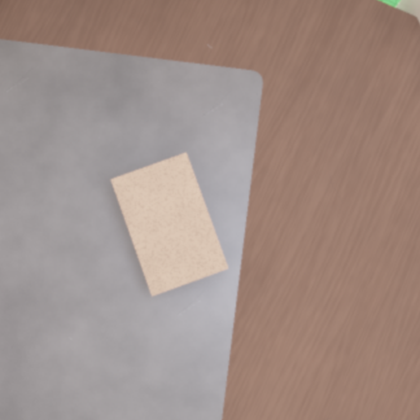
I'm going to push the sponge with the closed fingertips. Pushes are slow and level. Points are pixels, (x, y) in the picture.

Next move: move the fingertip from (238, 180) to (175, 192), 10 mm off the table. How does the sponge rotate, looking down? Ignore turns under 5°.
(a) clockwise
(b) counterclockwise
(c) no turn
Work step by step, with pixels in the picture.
In the picture, it goes mostly left.
The center of mass is at (170, 225).
The push's line passes above the center of mass.
Pushing left, above the center of mass, turns it counterclockwise.
Answer: b
